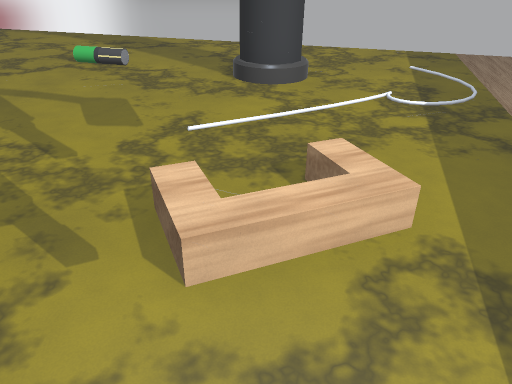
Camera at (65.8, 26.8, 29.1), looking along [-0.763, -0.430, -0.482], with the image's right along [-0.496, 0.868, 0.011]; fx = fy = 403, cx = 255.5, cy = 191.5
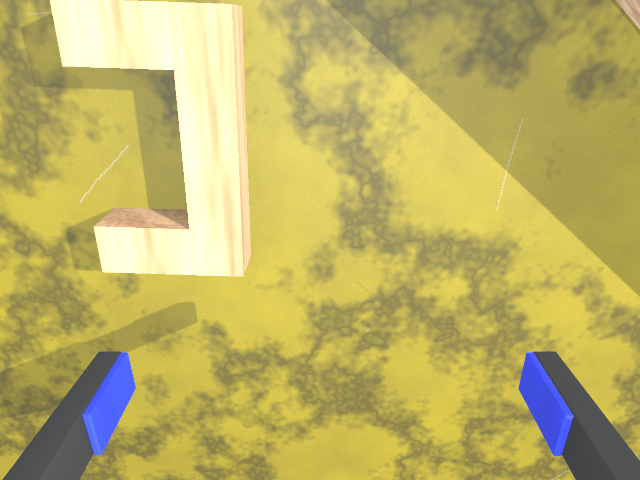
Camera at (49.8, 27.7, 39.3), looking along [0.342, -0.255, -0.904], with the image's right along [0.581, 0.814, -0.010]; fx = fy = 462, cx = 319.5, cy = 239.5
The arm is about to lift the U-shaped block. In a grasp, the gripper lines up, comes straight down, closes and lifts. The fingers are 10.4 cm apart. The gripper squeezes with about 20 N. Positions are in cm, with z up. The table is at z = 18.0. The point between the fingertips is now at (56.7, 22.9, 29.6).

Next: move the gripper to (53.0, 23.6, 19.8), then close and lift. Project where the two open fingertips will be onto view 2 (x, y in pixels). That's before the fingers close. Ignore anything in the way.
(167, 152) and (410, 151)

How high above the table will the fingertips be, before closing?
1.8 cm

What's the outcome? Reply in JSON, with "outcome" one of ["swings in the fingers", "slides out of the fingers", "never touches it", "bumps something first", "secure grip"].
{"outcome": "secure grip"}
